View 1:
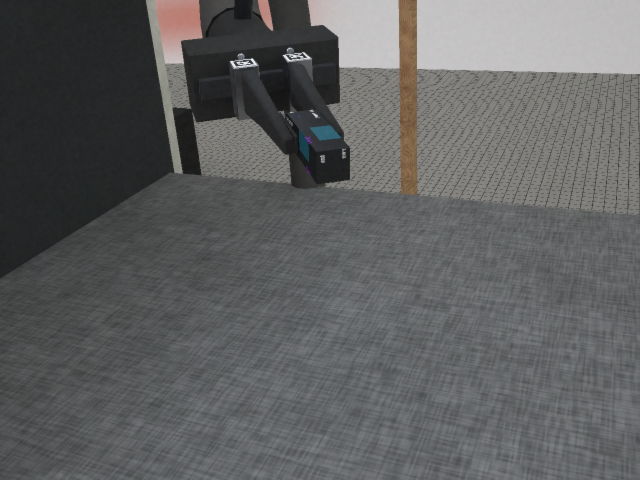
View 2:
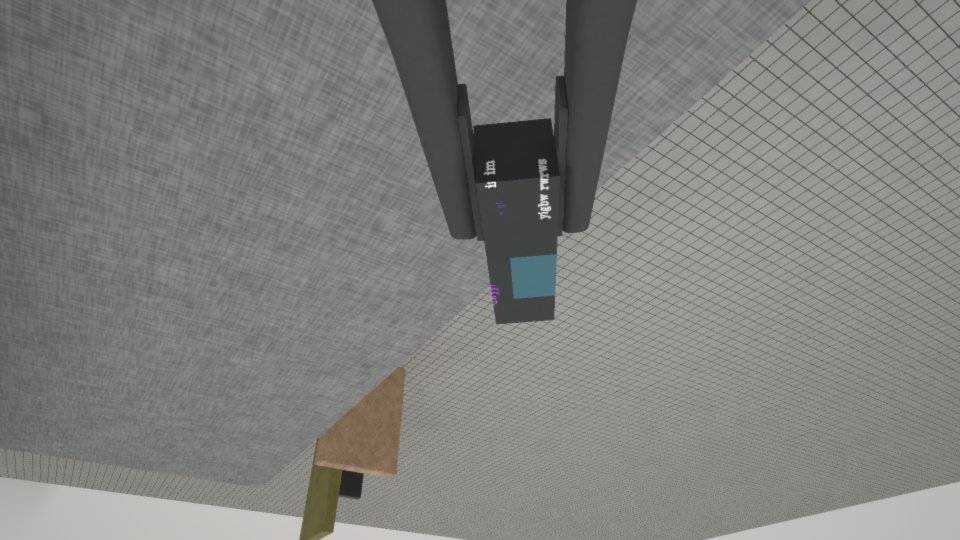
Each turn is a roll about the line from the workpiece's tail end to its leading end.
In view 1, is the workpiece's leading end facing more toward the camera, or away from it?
toward
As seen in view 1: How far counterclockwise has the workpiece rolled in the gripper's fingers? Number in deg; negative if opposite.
-2
